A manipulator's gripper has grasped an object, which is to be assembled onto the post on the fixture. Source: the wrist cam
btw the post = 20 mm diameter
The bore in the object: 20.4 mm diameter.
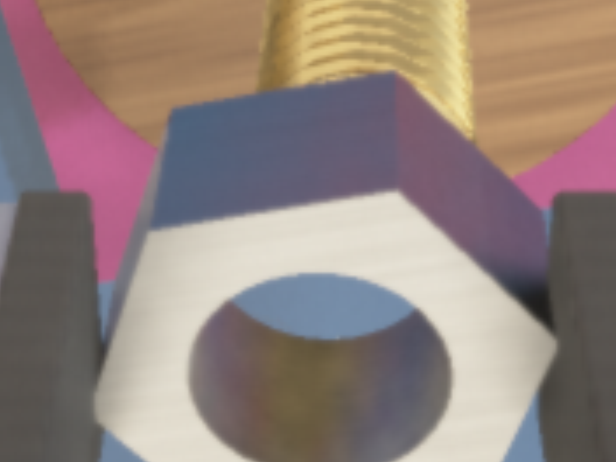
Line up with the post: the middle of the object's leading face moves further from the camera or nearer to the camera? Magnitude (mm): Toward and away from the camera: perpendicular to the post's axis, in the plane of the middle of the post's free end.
nearer, 5 mm
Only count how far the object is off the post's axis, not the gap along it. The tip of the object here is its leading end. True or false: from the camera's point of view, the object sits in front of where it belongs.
False
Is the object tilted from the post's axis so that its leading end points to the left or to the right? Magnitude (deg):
0 deg
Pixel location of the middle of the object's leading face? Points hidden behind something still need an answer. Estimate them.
[326, 244]
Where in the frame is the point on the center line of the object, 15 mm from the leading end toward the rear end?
[320, 361]
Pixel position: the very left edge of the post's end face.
[254, 172]
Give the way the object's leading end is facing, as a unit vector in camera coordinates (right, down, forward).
[0.03, -0.49, 0.87]
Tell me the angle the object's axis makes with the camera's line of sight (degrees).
37 deg
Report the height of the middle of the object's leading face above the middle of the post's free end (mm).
2 mm
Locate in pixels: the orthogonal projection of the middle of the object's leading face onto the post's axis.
[361, 192]
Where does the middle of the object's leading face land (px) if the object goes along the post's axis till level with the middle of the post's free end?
[327, 228]
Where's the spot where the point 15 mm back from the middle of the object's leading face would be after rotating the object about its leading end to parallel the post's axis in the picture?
[320, 352]
